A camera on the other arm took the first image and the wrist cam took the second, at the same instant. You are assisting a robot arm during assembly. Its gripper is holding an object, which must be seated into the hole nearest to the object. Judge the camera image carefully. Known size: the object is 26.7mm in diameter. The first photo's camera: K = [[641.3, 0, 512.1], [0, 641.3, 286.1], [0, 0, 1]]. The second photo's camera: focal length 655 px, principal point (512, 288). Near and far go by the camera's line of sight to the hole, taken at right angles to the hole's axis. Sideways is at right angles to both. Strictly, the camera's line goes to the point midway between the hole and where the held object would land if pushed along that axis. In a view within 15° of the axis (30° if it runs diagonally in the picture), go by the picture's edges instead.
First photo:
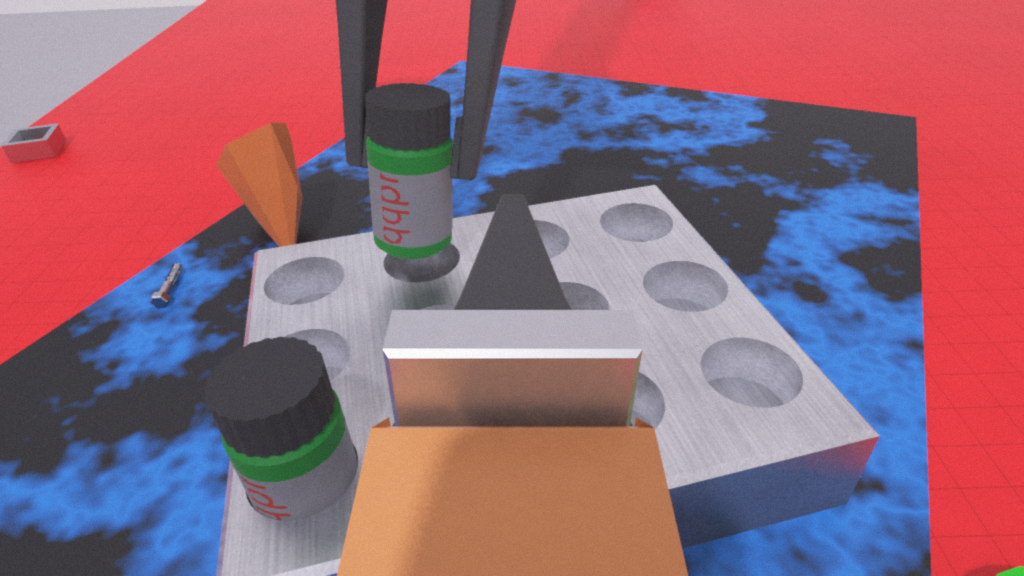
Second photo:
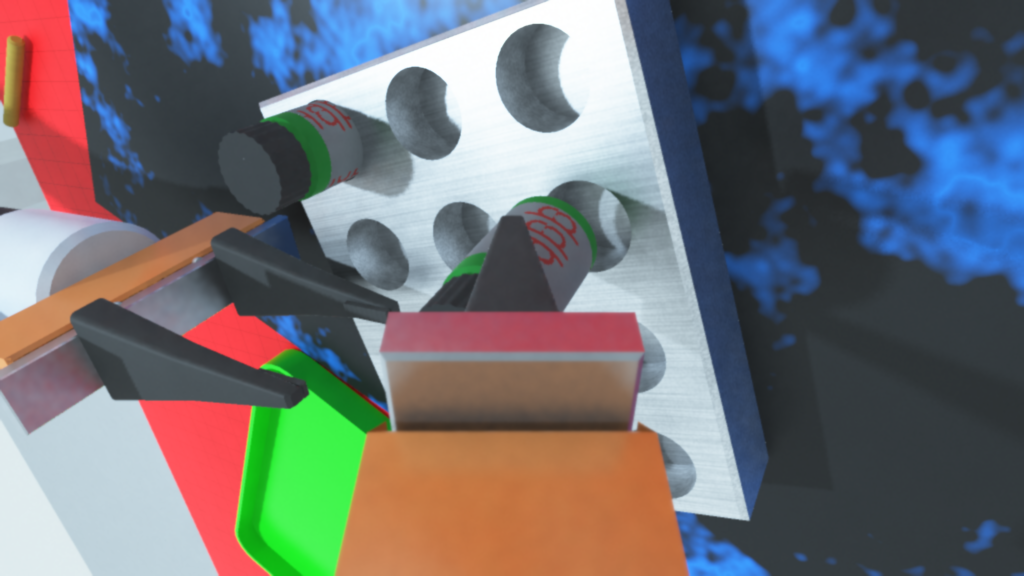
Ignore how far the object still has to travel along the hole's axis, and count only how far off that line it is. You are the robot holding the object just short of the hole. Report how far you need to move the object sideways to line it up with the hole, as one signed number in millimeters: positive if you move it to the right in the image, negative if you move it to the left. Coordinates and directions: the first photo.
+2 mm

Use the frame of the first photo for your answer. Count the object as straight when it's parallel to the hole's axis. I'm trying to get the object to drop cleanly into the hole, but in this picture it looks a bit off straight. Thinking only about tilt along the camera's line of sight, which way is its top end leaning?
Away from the camera

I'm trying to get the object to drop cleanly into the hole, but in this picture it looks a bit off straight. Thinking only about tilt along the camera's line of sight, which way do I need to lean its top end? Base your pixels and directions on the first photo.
Toward the camera

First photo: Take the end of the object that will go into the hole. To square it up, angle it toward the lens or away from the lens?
Away from the lens

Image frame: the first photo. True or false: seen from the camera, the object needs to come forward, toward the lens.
False

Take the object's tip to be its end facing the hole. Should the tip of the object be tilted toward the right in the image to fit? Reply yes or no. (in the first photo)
yes
